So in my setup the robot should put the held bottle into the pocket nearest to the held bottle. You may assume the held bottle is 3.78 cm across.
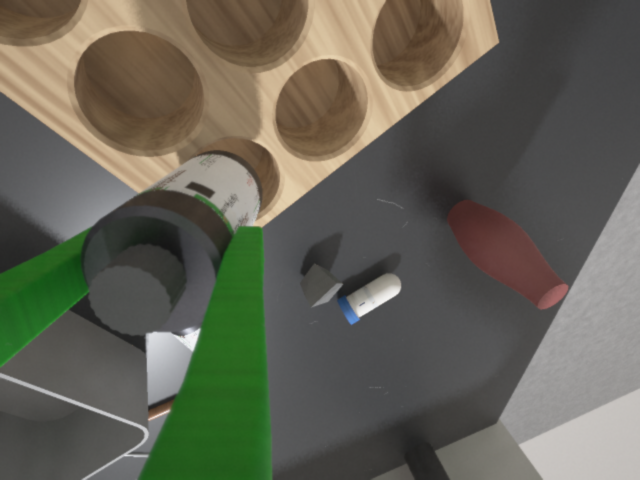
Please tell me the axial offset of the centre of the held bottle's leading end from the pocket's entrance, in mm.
13.5

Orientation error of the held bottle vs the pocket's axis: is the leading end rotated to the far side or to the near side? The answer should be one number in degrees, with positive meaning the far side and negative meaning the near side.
+21

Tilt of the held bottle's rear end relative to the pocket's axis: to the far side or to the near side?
Near side

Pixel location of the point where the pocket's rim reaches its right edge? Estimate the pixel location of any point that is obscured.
(280, 171)

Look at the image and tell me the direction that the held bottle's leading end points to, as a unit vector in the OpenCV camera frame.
[0.00, -0.38, 0.92]

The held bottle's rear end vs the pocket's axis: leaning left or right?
Left

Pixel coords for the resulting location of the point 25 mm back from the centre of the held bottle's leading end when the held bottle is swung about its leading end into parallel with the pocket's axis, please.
(231, 222)

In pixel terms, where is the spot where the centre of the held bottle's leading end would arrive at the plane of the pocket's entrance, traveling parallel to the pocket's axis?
(217, 176)

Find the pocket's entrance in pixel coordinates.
(235, 185)

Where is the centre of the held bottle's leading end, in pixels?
(221, 190)

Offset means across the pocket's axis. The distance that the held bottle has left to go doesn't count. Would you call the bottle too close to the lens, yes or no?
Yes
